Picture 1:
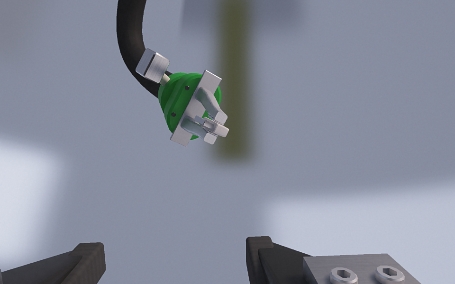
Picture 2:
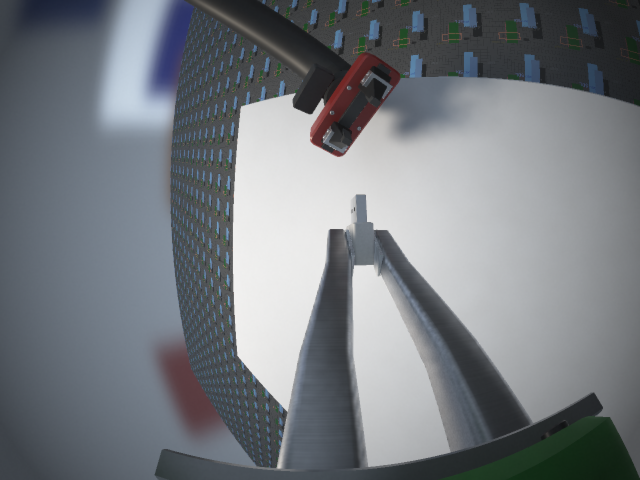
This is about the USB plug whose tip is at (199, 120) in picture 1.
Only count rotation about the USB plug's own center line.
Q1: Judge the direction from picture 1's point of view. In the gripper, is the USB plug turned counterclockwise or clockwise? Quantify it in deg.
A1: counterclockwise, 3.4°
